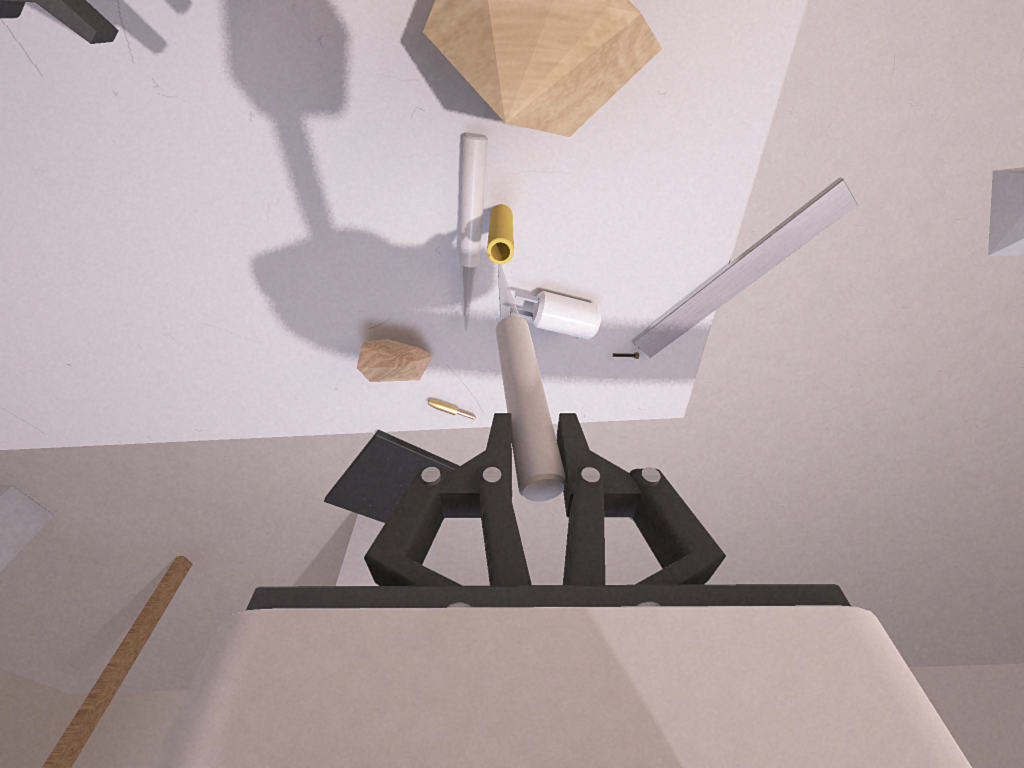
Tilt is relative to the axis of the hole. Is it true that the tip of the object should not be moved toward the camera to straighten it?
Yes
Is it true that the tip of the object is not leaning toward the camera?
No
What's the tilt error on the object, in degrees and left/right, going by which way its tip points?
6° left
